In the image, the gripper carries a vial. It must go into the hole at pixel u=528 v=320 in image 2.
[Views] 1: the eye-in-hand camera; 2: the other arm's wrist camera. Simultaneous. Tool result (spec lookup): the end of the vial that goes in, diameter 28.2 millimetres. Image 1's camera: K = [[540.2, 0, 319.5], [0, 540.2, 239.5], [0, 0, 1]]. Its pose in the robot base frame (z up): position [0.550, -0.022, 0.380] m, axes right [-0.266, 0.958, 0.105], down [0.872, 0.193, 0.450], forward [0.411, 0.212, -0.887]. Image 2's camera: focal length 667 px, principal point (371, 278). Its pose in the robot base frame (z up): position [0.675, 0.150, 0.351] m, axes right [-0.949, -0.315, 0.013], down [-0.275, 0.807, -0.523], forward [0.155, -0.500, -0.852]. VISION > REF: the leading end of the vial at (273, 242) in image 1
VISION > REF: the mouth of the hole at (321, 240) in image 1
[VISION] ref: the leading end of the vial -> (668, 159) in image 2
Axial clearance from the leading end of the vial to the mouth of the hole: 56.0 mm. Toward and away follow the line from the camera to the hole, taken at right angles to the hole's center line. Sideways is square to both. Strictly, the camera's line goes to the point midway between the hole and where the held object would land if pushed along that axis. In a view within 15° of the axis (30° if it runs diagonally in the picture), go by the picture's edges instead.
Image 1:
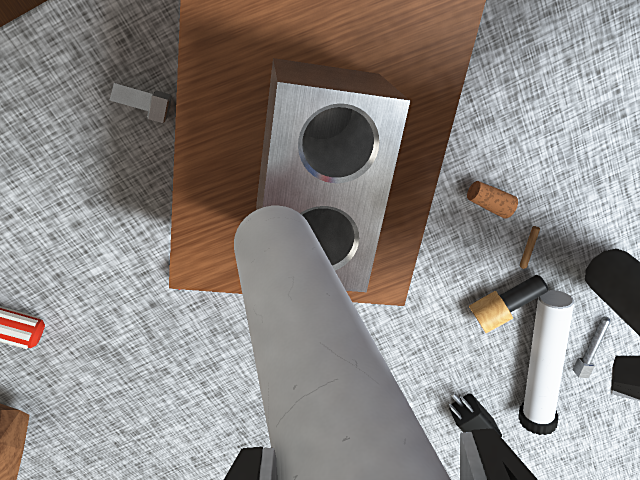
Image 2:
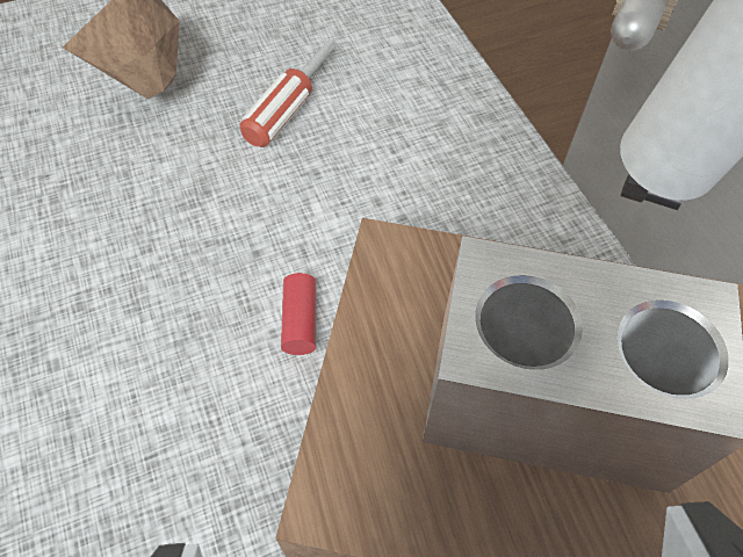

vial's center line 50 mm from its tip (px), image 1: (299, 313)
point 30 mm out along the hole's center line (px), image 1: (329, 272)
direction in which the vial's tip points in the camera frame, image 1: [-0.22, -0.38, 0.90]
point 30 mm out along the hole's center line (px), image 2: (550, 273)
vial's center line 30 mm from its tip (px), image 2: (726, 87)
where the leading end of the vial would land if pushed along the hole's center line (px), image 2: (606, 266)
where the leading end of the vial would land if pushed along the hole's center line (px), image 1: (269, 185)
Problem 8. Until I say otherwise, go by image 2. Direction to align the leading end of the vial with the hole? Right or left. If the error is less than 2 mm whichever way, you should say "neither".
left
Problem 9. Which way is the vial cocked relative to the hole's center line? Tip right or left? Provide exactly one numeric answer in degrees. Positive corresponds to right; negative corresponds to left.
-6
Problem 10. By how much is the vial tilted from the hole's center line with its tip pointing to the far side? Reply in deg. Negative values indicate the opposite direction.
4
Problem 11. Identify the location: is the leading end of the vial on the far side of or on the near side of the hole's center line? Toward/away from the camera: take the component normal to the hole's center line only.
far side
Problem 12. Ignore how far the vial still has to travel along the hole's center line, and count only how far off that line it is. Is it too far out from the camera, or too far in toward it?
Too far out from the camera, 34 mm.
